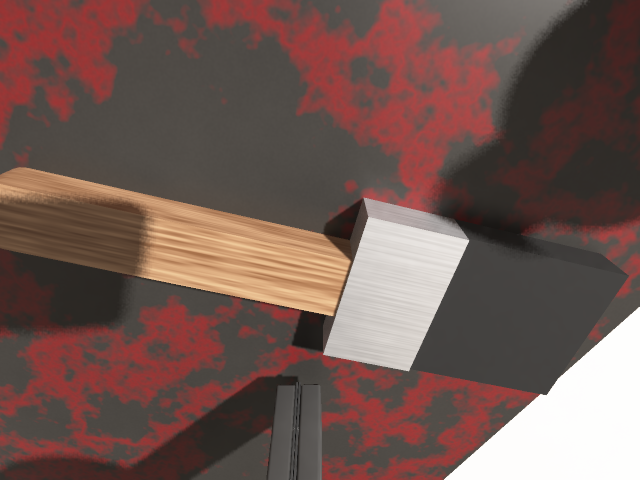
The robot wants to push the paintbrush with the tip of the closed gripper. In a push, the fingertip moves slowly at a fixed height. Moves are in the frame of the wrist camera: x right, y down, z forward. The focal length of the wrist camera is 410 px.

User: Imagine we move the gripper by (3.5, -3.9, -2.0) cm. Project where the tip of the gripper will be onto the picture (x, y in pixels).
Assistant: (423, 283)

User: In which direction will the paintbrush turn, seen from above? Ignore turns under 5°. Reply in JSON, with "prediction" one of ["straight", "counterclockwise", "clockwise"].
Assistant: {"prediction": "counterclockwise"}
